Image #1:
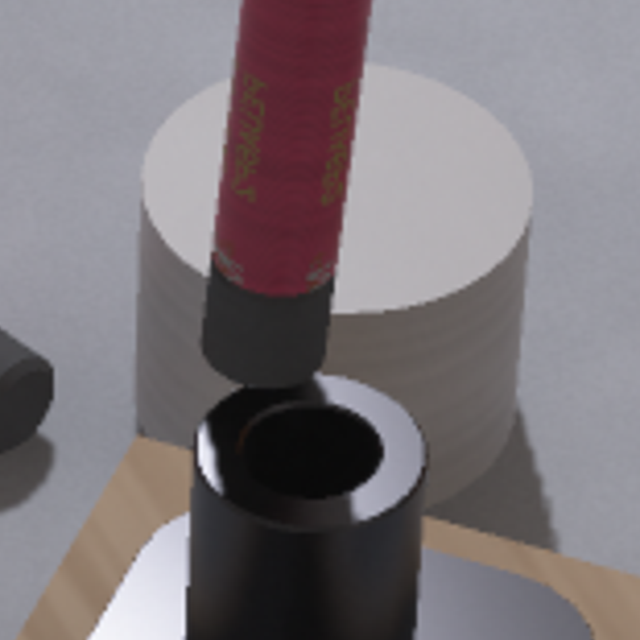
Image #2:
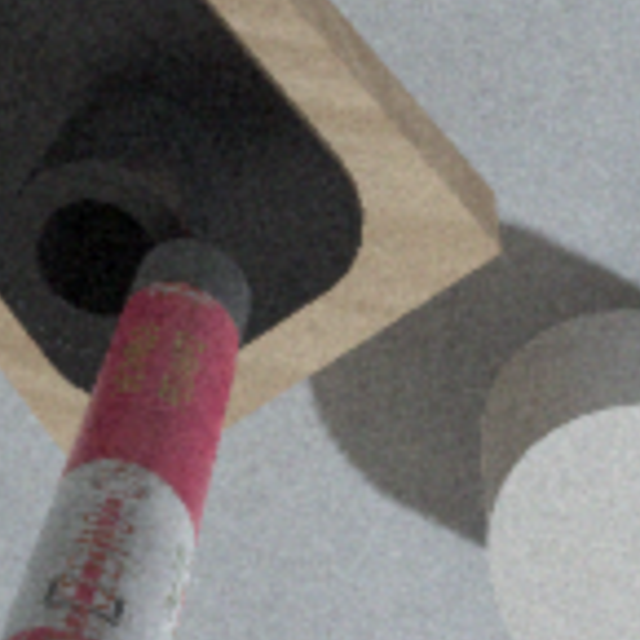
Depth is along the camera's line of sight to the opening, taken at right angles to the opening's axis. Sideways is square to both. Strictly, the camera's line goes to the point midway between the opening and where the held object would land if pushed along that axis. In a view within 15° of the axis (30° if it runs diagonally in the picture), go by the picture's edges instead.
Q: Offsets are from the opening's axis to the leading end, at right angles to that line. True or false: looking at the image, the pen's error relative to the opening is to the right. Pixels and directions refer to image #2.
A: True
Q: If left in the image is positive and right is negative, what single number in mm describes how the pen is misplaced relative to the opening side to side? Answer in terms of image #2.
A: -9.7 mm
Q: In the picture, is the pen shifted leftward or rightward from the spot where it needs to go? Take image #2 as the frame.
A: It's shifted rightward.
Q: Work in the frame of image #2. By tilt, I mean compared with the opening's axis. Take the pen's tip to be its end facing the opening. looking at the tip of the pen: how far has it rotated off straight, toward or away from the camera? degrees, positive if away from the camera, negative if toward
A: -4°
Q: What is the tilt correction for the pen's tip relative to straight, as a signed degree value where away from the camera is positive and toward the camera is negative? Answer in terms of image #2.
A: +4°
